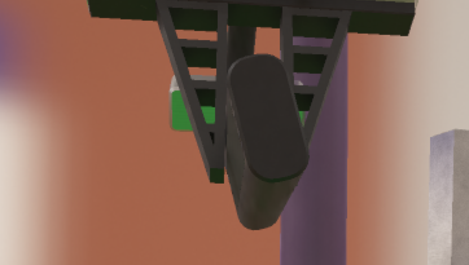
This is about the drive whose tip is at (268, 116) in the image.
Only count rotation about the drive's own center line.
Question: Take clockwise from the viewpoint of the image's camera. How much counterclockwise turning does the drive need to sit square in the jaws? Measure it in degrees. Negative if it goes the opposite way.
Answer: -15

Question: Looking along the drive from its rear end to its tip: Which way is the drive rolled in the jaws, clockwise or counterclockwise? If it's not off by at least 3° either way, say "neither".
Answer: Clockwise

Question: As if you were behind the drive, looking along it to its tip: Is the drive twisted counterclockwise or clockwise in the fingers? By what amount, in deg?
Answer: Clockwise, 15°

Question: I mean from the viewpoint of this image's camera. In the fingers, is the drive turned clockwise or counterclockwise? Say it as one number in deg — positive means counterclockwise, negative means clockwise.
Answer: 15
